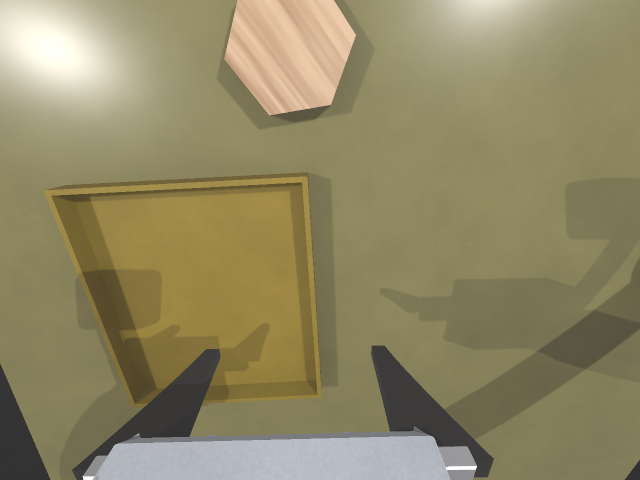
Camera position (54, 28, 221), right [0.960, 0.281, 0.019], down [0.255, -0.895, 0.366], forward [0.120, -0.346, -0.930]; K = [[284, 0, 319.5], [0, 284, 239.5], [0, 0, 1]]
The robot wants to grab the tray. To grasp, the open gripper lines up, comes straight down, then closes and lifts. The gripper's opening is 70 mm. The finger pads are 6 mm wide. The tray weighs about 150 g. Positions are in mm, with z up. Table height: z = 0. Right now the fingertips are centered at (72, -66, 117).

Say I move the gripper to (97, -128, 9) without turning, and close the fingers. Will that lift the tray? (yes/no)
yes
